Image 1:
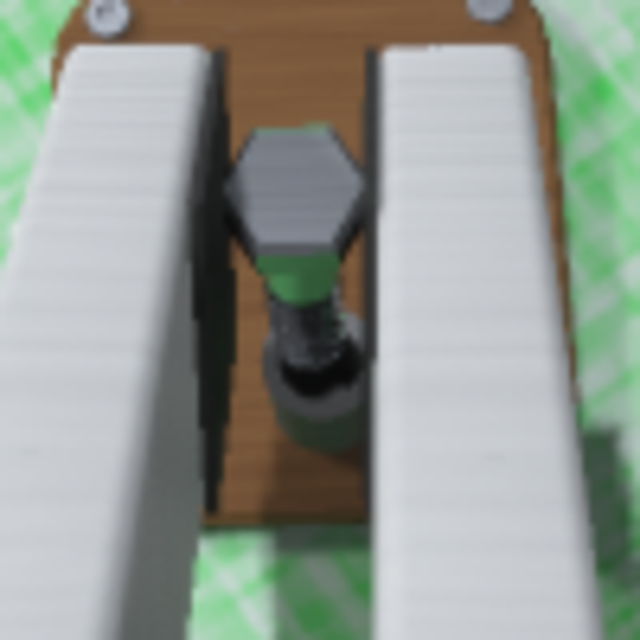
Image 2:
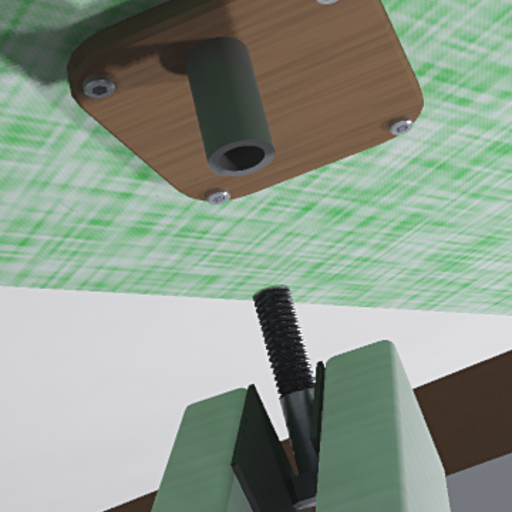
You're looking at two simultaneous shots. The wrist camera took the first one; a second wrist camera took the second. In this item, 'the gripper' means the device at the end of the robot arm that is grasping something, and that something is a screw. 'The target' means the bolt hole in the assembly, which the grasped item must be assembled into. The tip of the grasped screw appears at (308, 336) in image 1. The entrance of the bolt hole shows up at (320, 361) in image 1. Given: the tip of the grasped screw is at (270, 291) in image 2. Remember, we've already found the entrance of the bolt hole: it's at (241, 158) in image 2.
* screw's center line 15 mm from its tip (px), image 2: (302, 407)
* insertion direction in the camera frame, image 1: [0.00, 0.46, 0.89]
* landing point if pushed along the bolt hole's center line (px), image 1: (318, 393)
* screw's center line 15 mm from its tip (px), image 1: (300, 257)
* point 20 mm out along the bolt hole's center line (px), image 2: (274, 291)
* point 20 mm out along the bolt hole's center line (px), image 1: (311, 303)

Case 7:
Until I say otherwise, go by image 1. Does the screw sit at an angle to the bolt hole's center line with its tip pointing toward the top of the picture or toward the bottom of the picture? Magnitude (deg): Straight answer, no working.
6.3° down

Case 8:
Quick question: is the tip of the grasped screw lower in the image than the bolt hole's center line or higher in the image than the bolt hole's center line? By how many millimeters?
3 mm lower

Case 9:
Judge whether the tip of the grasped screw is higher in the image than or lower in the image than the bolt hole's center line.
lower
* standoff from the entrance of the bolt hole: 21 mm
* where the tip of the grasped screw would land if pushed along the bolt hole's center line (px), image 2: (236, 150)
